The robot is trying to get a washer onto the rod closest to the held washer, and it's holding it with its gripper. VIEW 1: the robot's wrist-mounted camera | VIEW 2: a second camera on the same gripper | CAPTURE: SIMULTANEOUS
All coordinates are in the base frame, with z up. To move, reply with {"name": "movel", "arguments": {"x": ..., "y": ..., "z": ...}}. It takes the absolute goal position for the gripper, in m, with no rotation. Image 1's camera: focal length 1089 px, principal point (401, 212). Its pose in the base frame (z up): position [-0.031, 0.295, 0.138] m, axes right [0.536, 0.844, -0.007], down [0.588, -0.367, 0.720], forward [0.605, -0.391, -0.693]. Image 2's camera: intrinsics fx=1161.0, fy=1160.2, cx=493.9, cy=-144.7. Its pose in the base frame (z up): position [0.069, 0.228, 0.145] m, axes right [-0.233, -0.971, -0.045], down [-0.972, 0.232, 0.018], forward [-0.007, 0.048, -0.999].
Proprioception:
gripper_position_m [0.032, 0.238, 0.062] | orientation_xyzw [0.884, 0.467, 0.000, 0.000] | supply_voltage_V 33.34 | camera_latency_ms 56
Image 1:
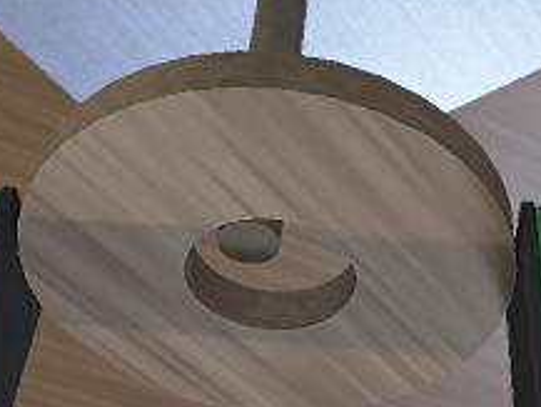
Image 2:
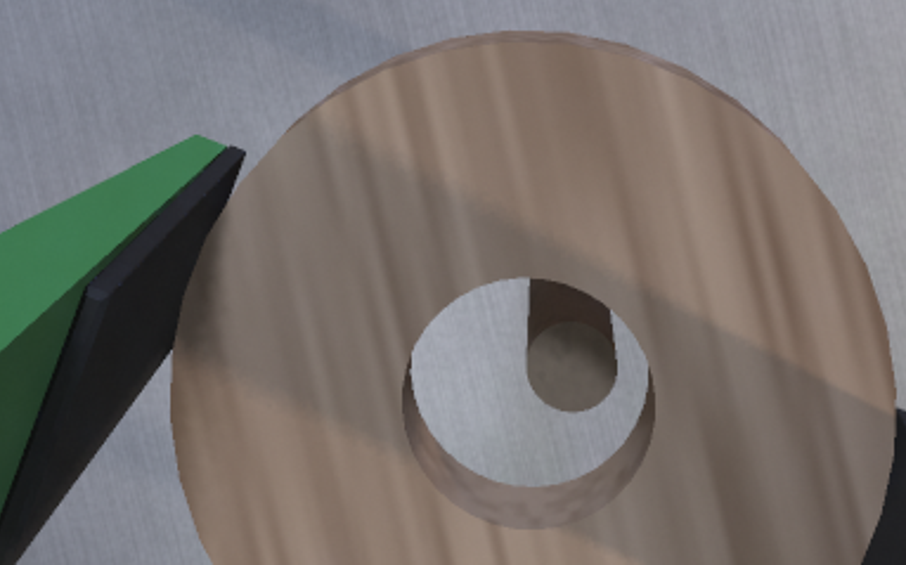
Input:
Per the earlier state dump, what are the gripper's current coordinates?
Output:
[0.032, 0.238, 0.062]
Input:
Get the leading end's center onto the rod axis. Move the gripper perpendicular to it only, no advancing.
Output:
{"name": "movel", "arguments": {"x": 0.031, "y": 0.235, "z": 0.062}}
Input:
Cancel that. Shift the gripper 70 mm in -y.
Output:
{"name": "movel", "arguments": {"x": 0.032, "y": 0.168, "z": 0.062}}
